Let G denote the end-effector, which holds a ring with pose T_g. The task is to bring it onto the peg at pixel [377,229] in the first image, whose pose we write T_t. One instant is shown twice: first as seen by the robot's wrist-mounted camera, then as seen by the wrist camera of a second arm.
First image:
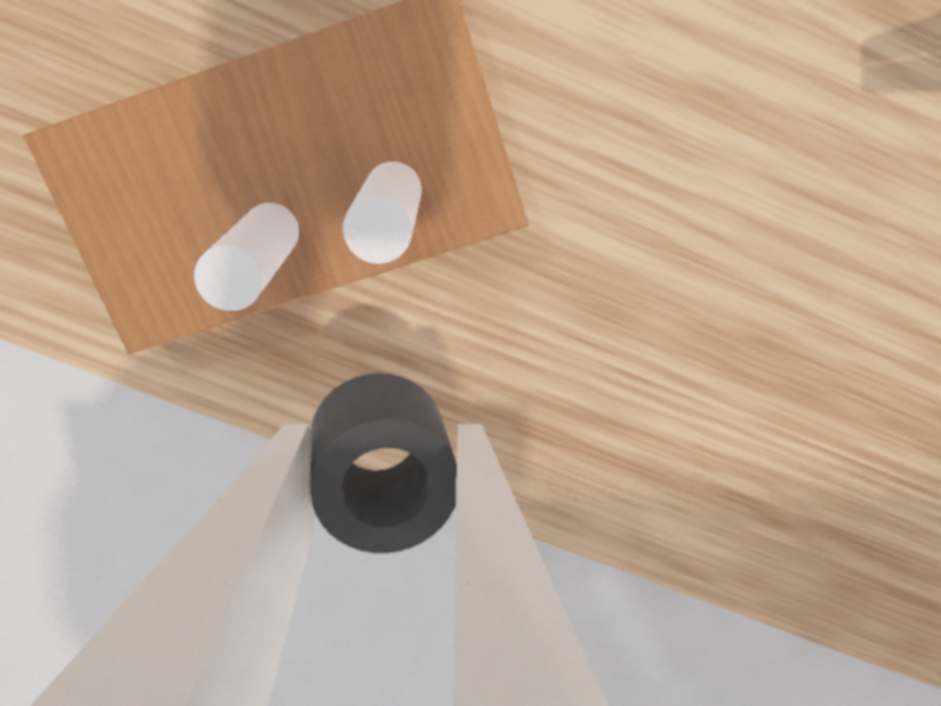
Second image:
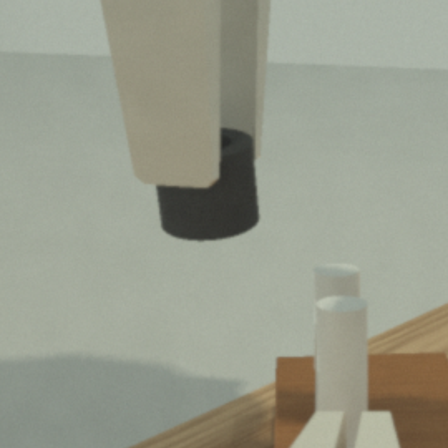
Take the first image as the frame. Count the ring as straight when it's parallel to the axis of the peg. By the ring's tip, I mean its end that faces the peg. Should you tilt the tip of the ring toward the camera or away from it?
toward
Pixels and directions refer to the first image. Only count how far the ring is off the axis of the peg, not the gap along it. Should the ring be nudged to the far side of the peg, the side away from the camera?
No
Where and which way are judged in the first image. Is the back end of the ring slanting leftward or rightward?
It slants rightward.
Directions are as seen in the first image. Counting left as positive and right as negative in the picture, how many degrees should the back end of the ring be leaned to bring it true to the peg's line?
8.5°
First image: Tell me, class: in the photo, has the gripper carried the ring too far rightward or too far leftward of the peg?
It has carried it too far rightward.
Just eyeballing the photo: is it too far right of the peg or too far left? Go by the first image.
It's too far right.
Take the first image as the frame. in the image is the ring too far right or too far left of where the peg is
too far right
